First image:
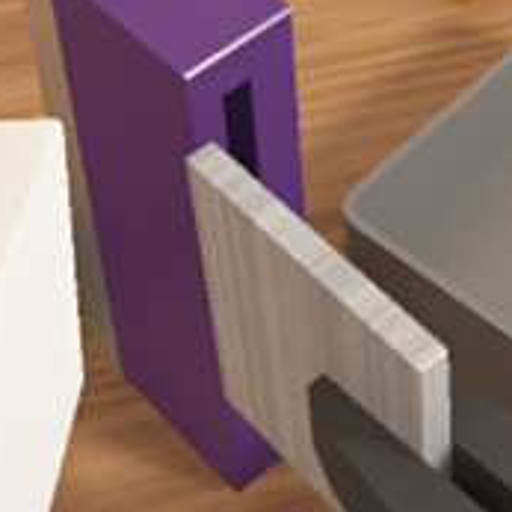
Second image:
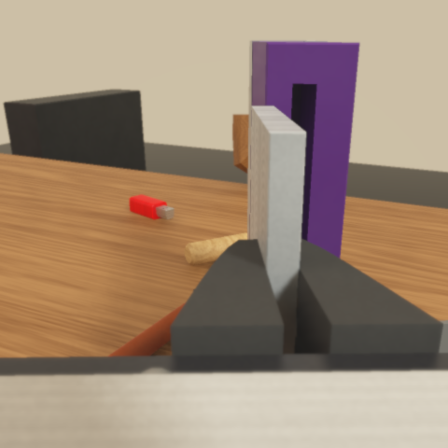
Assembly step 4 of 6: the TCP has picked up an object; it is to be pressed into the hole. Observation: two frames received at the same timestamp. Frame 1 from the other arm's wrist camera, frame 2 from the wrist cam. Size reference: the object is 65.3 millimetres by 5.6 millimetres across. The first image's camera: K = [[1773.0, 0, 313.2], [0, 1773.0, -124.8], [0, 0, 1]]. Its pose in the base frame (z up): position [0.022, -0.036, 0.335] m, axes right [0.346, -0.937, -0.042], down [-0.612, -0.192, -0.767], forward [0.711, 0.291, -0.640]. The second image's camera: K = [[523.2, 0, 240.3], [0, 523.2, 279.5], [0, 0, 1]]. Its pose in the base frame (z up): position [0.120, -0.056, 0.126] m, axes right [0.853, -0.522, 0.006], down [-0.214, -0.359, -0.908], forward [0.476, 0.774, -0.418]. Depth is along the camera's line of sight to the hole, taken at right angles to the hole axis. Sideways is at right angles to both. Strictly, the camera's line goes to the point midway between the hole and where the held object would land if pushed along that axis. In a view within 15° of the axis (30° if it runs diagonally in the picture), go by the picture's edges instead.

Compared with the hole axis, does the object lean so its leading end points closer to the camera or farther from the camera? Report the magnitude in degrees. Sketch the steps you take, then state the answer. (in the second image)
Leading end at (260, 230)
30 mm back along its center line: (268, 269)
If it were straight, that would be at (273, 274)
The difference has a component of 6.7 px closer to the camera
At about 4.07 px/mm, that's 6.7 / 4.07 = 1.6 mm
Its back end leans asin(1.6 / 30) = 3° that way, so its leading end points farther from the camera
So: 3° farther

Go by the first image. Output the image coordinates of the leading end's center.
(218, 276)

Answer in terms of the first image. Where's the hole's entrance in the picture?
(249, 213)

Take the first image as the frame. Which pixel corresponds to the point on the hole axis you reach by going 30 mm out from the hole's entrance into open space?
(362, 312)

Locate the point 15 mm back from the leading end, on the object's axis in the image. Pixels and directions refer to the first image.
(271, 327)

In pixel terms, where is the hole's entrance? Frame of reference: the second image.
(298, 209)

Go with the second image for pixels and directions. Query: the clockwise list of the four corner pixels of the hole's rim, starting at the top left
(292, 83), (317, 83), (302, 312), (282, 313)

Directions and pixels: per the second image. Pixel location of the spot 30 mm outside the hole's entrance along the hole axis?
(319, 247)

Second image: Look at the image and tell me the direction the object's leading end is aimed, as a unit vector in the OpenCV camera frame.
[-0.03, -0.38, 0.93]

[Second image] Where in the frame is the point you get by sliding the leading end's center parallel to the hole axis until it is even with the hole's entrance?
(258, 225)

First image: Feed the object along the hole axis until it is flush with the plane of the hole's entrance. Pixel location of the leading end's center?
(204, 263)
